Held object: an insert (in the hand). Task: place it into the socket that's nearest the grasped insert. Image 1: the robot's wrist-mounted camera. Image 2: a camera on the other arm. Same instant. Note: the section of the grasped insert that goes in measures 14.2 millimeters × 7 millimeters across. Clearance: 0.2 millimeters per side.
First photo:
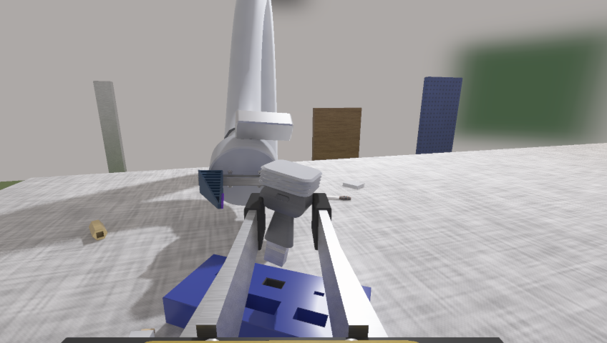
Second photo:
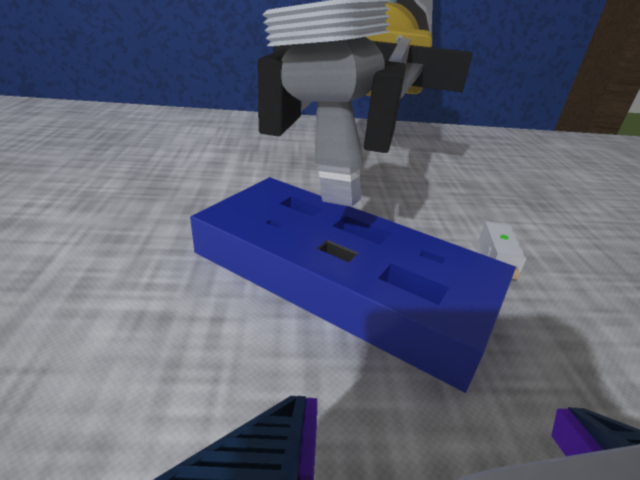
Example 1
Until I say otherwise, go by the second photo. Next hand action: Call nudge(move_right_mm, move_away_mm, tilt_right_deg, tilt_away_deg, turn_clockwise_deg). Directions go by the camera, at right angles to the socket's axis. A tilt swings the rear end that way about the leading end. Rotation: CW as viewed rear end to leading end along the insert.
nudge(0.9, -4.8, 10, -4, -2)
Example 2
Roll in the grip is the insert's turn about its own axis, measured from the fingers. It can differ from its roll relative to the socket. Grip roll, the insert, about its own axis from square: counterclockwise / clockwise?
Clockwise
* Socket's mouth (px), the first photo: (273, 283)
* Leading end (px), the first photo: (274, 261)
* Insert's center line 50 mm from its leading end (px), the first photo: (287, 195)
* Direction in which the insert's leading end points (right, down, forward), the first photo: [-0.19, 0.94, 0.28]
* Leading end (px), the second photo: (341, 200)
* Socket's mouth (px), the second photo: (337, 250)
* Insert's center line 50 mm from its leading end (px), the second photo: (331, 66)
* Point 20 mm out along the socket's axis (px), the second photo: (342, 209)
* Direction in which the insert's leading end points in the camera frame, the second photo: [0.10, 0.87, 0.48]
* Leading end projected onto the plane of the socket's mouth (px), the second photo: (336, 244)
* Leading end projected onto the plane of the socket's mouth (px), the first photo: (275, 287)
